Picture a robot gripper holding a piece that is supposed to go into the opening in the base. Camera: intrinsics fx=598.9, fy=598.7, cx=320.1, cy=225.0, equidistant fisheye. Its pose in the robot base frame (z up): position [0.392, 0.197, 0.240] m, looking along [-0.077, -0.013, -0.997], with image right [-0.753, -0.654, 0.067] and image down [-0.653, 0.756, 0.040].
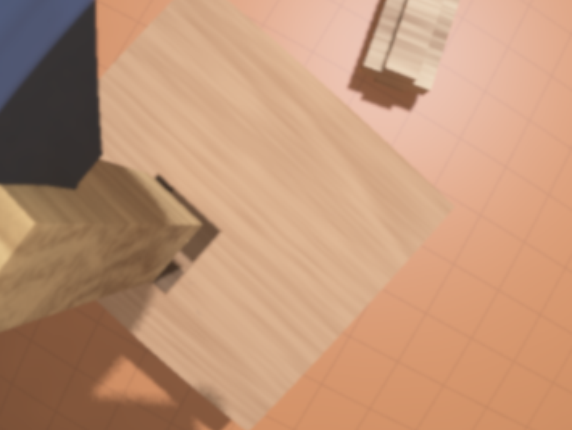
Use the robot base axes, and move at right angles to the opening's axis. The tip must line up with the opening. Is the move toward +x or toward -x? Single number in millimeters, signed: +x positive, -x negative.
-3
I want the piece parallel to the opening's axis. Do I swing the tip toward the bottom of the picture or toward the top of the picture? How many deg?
2° up
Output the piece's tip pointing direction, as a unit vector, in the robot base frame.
[-0.08, -0.01, -1.00]
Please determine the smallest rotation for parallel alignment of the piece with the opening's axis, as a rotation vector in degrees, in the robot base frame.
[1, -4, 0]
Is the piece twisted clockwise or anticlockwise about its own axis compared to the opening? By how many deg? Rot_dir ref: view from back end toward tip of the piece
0°
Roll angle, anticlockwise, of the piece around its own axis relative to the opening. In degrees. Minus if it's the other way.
0
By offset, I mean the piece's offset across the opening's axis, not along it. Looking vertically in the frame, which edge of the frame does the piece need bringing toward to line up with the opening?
The bottom edge
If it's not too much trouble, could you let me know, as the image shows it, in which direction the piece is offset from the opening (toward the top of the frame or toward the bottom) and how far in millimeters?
Toward the top of the frame, 2 mm
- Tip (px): (150, 227)
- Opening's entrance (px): (160, 234)
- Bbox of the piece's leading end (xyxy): [100, 173, 202, 280]
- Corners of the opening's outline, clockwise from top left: (157, 174), (220, 231), (164, 294), (103, 237)
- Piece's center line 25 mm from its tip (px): (123, 227)
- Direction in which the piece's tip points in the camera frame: [0.00, 0.00, 1.00]
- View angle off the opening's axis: 12°
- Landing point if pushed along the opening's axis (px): (152, 226)
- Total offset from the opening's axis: 3 mm
